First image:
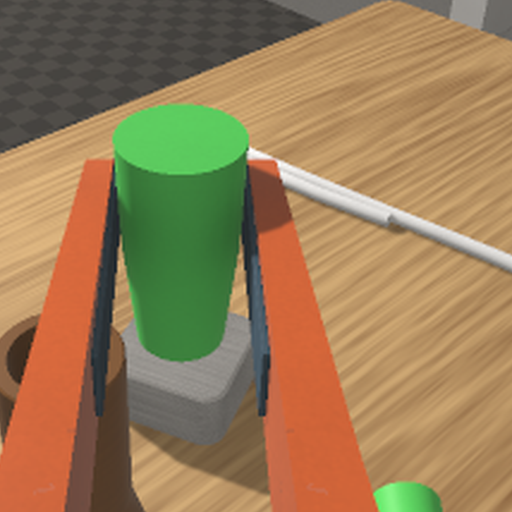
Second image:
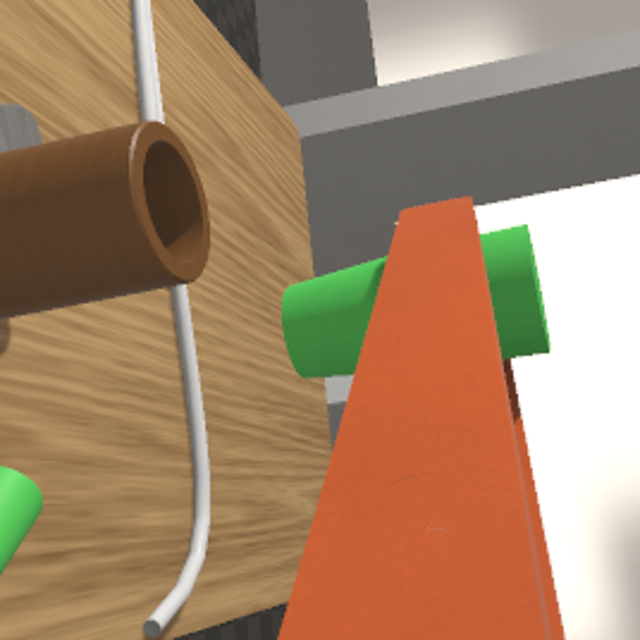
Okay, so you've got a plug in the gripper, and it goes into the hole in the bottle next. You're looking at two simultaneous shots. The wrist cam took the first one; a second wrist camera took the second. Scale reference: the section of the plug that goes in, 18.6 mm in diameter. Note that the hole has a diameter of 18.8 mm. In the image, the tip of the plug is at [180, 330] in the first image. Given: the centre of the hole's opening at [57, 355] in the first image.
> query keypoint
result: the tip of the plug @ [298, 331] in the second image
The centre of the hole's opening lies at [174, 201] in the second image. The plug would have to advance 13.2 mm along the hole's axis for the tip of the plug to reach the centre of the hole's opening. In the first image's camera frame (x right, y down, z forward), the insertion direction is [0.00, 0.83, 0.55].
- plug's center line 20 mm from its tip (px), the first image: [180, 235]
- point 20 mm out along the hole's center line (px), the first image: [48, 271]
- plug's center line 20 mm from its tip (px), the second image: [423, 309]
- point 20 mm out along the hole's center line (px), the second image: [301, 175]
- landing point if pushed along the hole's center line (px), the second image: [218, 346]
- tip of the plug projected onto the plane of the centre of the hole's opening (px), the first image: [180, 385]
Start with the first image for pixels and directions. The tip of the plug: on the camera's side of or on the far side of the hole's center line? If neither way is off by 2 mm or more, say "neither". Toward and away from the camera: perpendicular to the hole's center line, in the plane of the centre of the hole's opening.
camera's side
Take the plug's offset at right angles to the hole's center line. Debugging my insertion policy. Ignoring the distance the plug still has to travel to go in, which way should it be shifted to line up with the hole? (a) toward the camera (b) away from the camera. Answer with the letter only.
b
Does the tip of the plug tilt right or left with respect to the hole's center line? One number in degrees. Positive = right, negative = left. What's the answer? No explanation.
0
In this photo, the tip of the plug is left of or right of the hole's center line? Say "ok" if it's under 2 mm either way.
right
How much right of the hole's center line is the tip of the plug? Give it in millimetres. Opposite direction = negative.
21.7
